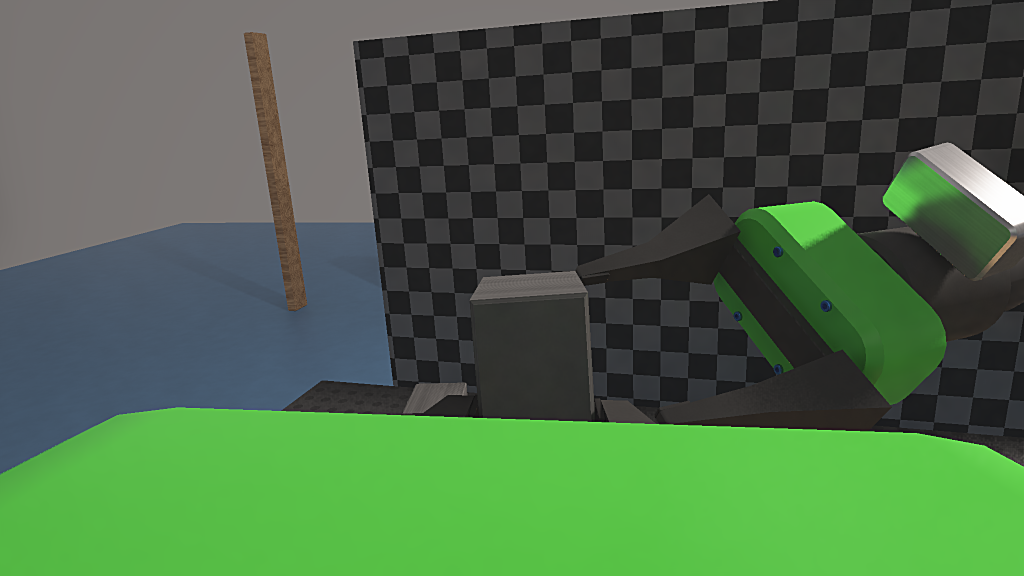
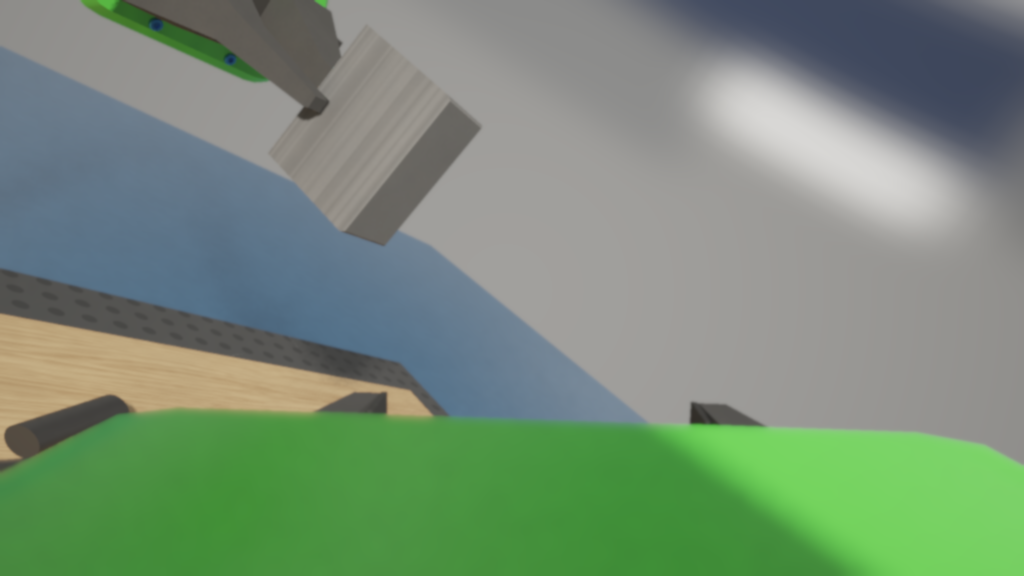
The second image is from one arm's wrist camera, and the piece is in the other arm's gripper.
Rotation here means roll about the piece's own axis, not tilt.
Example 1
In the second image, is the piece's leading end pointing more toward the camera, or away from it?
Toward
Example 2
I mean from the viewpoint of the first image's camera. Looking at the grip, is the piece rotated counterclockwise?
Yes
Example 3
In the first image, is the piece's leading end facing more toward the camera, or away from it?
Away
